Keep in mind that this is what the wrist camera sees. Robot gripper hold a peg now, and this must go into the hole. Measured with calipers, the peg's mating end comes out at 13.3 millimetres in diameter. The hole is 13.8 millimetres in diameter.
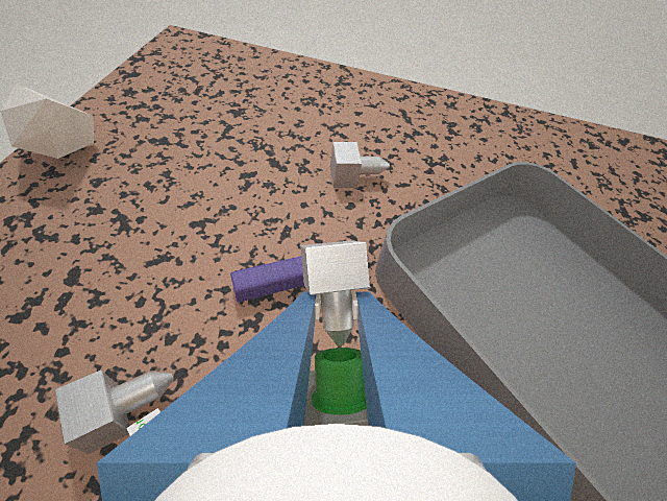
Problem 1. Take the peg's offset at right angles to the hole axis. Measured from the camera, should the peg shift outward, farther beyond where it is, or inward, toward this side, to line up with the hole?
Inward
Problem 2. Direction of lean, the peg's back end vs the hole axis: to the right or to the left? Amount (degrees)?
Left, 3°
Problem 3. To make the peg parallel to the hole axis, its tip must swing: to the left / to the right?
Left
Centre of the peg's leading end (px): [340, 344]
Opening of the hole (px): [340, 355]
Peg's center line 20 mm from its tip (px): [336, 298]
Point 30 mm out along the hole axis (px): [337, 284]
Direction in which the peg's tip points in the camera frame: [0.09, 0.99, 0.05]
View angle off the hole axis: 71°
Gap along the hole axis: 2.8 mm
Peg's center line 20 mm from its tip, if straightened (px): [338, 298]
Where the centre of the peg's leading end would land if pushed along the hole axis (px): [340, 351]
